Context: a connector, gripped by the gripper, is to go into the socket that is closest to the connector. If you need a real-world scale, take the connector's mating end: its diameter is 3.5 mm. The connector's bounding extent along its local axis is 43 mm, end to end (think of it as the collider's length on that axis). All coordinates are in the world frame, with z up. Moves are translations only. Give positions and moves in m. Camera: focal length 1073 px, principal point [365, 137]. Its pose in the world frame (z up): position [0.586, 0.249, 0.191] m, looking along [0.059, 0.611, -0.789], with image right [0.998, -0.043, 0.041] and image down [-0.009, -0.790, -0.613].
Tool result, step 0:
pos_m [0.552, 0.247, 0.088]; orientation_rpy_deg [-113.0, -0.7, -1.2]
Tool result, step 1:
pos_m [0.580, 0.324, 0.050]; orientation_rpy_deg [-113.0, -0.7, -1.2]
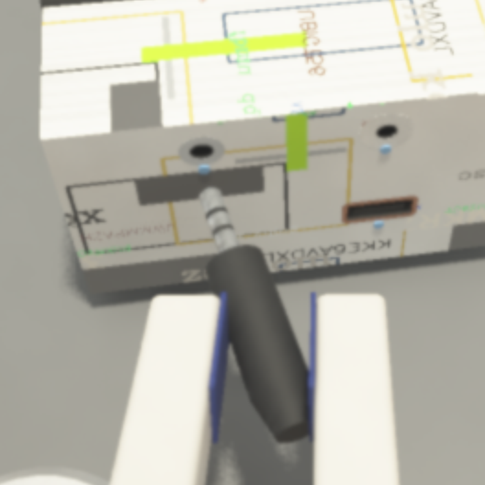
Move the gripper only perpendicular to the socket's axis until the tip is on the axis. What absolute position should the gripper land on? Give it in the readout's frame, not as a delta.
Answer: [0.579, 0.324, 0.050]
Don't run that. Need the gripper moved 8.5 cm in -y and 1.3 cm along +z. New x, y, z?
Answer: [0.580, 0.239, 0.063]
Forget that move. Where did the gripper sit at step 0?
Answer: [0.552, 0.247, 0.088]
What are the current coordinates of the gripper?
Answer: [0.580, 0.324, 0.050]
